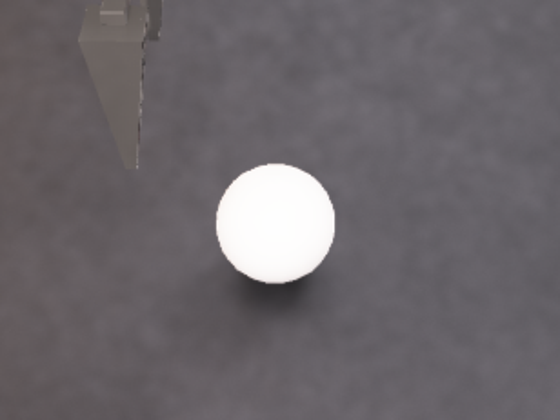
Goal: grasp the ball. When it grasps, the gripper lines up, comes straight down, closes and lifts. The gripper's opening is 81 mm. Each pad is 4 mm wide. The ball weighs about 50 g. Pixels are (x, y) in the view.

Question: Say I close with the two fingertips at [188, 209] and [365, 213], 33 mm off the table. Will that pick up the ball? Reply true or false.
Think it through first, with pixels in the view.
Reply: Way in: clear.
The fingers overlap it by 21 mm from their tips.
Width at the pads: 51 mm
Once gripped, the pads press on it about 10° from head-on.
Weight: about 50 g
Center of mass: [275, 223], 2 mm horizontally from the middle of where it's gripped
The pads can hold that.
Answer: true
